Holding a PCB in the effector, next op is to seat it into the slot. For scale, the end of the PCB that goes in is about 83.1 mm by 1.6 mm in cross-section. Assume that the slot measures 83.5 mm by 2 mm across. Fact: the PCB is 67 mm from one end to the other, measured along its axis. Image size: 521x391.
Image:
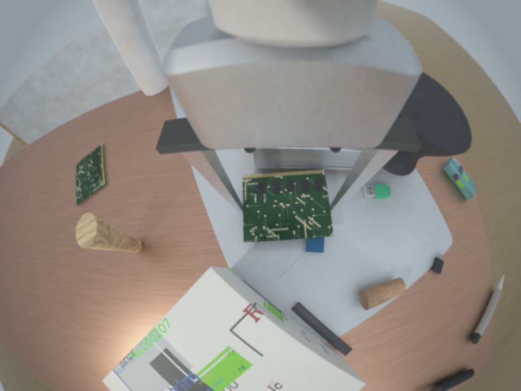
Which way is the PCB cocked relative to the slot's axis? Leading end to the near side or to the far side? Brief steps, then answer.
If it were straight, the PCB would be seen about 63° from end-on
It's seen about 64° from end-on
Its tail end leans 64 - 63 = 1° to the far side, so its leading end points to the near side
Answer: Near side

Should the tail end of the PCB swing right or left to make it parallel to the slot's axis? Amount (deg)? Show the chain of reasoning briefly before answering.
Leading end at (283, 172)
50 mm back along its center line: (287, 221)
If it were straight, that would be at (284, 221)
The difference has a component of 3.4 px right
At about 1.08 px/mm, that's 3.4 / 1.08 = 3.1 mm
Its tail end leans asin(3.1 / 50) = 4° that way, so its leading end points left
Answer: Left, 4°

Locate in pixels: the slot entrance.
(315, 166)

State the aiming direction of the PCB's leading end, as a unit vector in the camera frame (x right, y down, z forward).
[-0.04, -0.94, 0.34]

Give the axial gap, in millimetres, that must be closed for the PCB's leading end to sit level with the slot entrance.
7.8 mm

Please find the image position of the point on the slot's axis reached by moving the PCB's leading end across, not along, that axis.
(316, 172)

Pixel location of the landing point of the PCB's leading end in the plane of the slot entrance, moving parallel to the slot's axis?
(283, 165)
